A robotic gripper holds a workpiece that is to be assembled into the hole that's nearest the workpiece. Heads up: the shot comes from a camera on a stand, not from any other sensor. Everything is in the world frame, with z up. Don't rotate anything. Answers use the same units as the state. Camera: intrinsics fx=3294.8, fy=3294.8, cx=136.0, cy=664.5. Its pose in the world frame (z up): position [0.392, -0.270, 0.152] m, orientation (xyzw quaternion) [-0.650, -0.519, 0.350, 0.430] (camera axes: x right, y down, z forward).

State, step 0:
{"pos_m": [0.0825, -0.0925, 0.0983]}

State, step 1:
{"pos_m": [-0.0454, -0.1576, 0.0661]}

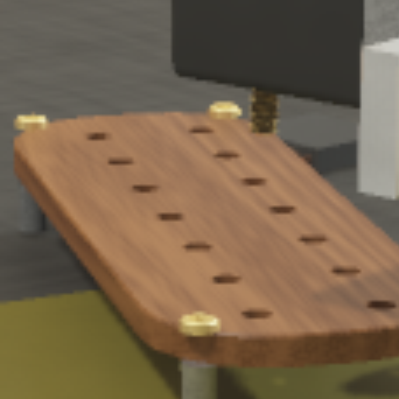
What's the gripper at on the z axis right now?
0.0661
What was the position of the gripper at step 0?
[0.0825, -0.0925, 0.0983]
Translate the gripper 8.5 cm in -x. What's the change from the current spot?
[-0.0850, 0.0000, 0.0000]
